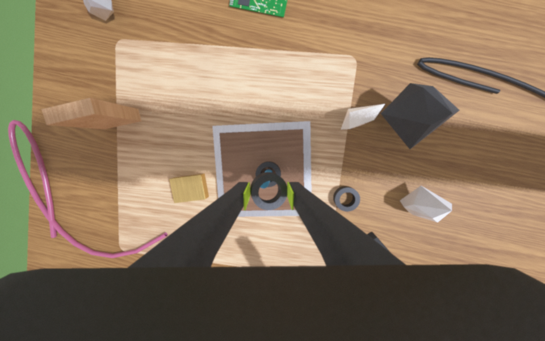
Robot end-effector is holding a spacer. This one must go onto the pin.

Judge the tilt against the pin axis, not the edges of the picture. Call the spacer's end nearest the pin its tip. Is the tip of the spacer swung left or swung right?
It's swung left.
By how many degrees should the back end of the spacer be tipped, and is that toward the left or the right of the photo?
17°, toward the left.
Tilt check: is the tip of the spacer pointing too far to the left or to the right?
left
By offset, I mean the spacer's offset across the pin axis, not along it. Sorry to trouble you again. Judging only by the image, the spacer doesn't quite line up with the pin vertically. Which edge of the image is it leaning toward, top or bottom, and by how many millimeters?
Bottom, 2.3 mm
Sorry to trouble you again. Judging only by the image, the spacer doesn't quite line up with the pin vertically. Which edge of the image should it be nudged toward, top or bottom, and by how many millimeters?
Top, 2.3 mm
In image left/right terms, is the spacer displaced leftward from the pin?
No
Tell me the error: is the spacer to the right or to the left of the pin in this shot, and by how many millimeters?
To the right, 5.2 millimeters
